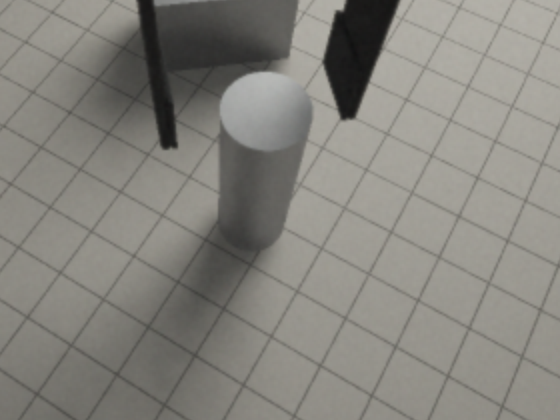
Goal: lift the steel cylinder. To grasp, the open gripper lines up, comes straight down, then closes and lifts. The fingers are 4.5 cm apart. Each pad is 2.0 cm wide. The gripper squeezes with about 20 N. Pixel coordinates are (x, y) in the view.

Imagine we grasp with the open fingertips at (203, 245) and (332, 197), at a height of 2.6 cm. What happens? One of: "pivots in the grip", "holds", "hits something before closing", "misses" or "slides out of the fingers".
holds
